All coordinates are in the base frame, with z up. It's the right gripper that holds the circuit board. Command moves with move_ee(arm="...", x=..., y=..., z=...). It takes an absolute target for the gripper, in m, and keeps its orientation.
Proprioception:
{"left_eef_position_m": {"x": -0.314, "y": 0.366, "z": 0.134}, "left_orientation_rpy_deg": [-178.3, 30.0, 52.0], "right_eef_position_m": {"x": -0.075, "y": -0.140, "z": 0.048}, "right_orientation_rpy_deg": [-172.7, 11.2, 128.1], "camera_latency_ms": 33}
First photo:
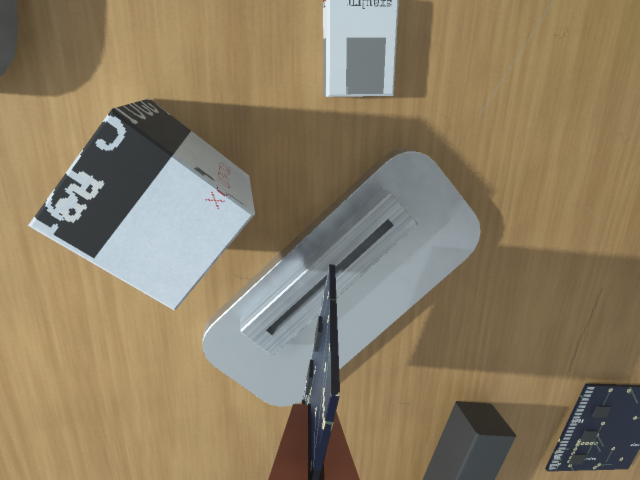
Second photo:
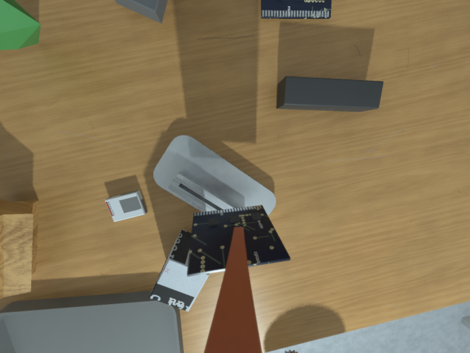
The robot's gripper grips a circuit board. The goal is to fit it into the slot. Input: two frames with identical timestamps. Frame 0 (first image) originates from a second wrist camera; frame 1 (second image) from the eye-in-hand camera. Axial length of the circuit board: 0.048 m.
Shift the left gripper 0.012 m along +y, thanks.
move_ee(arm="left", x=-0.314, y=0.378, z=0.134)
